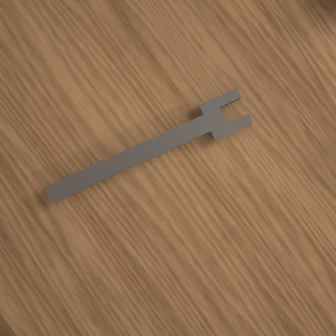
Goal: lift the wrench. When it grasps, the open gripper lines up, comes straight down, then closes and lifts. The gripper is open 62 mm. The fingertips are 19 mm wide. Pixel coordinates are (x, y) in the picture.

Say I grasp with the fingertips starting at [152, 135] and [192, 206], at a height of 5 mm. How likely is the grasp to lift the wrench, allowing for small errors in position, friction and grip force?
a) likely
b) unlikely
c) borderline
c
